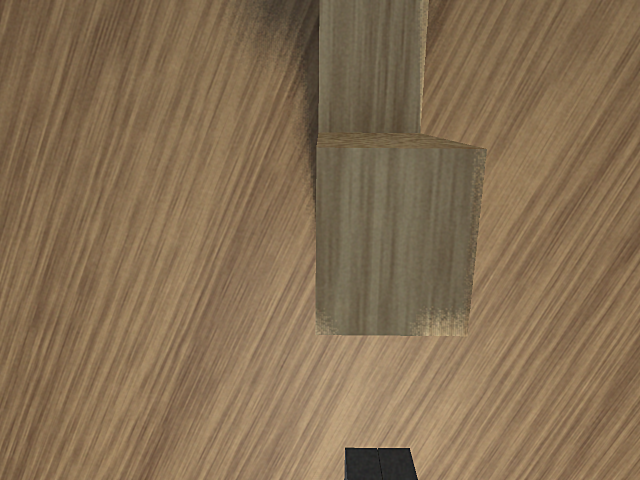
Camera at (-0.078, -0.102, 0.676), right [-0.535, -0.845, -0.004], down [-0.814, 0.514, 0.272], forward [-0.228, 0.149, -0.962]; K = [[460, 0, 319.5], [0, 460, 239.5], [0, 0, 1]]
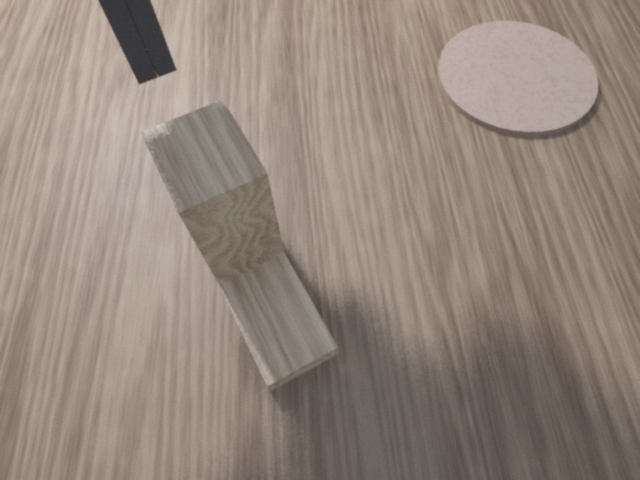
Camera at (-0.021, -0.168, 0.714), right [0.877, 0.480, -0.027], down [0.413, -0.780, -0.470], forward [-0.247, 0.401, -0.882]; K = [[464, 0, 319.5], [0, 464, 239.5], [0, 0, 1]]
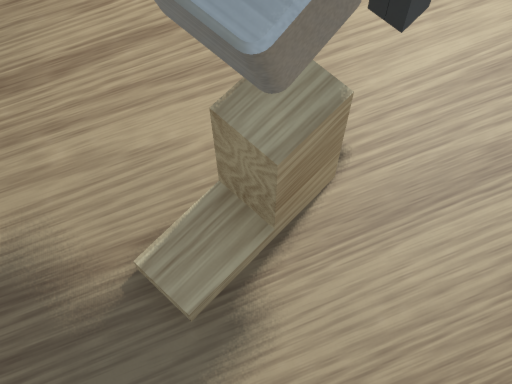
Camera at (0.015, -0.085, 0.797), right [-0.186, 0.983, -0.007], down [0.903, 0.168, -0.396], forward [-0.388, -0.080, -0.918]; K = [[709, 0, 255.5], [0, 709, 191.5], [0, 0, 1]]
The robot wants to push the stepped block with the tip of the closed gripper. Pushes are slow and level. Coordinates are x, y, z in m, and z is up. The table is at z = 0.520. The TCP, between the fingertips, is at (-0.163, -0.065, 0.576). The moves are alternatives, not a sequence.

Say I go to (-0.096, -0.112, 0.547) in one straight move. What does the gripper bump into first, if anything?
The stepped block

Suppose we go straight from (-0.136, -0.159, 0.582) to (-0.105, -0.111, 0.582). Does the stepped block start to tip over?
Yes.

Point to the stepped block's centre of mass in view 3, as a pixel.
(267, 163)

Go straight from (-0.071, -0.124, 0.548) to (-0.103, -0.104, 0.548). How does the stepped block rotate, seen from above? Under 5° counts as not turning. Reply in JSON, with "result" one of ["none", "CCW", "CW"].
{"result": "none"}

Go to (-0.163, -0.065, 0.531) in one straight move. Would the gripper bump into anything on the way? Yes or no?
No

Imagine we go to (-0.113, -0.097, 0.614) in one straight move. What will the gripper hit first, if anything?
Nothing

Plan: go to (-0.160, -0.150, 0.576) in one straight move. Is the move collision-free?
Yes

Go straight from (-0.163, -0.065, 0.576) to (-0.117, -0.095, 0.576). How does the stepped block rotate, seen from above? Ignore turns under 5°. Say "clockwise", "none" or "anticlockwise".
none

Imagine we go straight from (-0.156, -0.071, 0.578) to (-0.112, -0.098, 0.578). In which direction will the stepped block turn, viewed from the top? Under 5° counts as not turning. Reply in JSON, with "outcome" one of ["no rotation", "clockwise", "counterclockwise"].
{"outcome": "no rotation"}

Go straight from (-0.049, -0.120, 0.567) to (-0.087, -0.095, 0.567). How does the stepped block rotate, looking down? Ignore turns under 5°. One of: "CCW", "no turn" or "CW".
CCW

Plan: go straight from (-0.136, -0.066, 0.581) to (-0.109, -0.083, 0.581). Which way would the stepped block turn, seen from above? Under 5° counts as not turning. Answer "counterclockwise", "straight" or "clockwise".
clockwise
